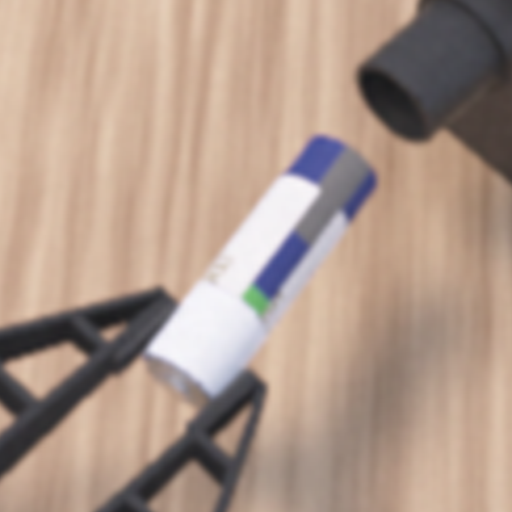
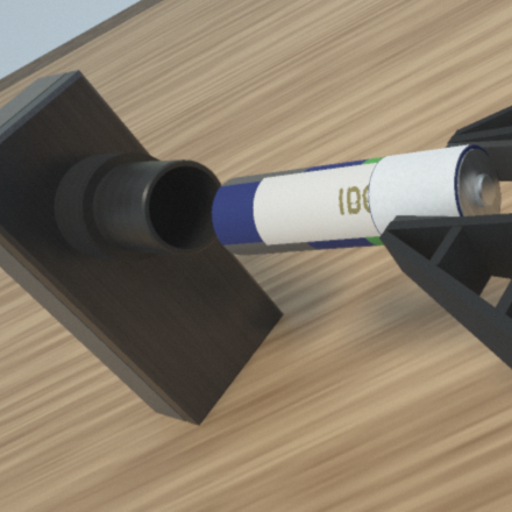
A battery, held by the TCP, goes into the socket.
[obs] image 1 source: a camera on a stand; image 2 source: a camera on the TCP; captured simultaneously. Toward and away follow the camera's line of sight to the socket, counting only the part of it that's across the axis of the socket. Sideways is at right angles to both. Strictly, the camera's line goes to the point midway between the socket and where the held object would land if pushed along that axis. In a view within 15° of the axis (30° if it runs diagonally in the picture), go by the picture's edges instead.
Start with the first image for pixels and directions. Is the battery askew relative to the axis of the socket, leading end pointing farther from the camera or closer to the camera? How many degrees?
farther, 1 deg
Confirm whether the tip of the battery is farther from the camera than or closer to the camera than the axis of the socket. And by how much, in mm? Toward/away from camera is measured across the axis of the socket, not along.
farther, 2.7 mm
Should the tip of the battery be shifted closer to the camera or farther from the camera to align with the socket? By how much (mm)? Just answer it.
closer, 2.7 mm
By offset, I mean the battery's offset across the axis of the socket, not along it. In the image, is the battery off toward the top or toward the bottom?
Bottom
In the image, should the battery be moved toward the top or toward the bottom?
Top
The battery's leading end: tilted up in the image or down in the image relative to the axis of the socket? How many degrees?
up, 10 deg
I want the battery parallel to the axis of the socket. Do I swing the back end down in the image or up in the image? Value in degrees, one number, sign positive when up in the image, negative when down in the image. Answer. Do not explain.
10
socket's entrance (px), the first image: (391, 104)
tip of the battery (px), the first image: (344, 161)
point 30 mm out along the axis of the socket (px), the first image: (272, 211)
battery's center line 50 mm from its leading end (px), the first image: (177, 384)
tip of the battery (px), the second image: (240, 216)
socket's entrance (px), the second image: (187, 207)
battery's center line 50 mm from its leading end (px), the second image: (480, 191)
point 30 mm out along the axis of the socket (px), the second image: (289, 208)
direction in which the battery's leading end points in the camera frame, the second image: [-0.86, 0.09, 0.51]
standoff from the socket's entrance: 12.7 mm
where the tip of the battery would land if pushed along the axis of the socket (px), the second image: (200, 215)
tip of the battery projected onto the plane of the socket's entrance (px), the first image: (394, 117)
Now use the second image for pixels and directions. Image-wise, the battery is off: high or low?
Low
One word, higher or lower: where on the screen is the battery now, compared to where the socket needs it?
lower
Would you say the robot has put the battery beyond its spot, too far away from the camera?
Yes
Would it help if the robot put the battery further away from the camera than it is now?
No
